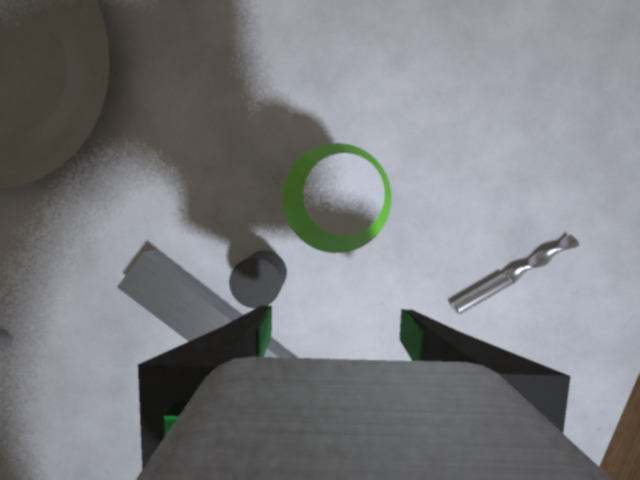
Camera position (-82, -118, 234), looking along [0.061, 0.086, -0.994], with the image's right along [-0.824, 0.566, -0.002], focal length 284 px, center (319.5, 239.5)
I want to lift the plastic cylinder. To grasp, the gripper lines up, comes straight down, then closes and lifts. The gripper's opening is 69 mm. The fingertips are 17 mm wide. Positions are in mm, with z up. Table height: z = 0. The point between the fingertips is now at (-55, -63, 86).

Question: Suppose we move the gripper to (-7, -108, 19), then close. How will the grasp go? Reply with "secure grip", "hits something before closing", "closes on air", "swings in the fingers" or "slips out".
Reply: secure grip

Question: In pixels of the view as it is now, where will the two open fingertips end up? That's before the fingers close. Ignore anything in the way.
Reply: (202, 274) and (292, 277)
